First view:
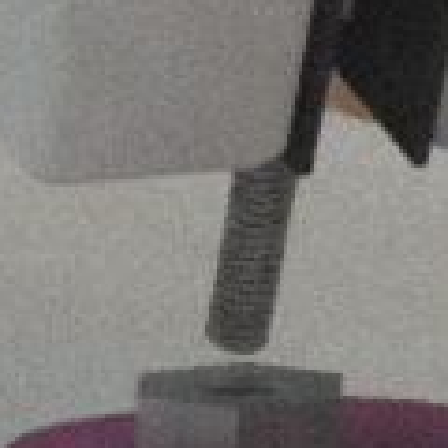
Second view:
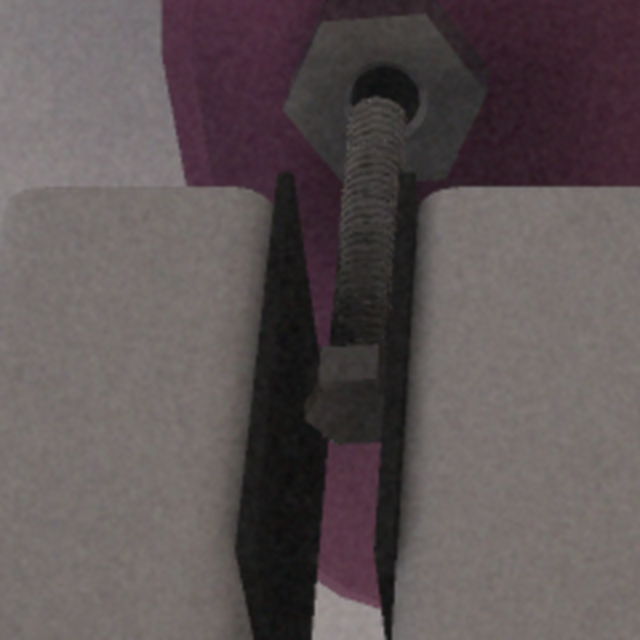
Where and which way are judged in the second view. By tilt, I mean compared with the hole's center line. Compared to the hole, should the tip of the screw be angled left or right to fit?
Right.

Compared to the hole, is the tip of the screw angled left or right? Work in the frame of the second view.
Left.

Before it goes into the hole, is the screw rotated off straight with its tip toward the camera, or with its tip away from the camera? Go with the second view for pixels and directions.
It's rotated with its tip toward the camera.

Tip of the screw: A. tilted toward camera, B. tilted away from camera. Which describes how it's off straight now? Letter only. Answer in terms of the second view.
A

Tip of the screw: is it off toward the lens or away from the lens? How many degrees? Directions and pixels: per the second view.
Toward the lens, 21°
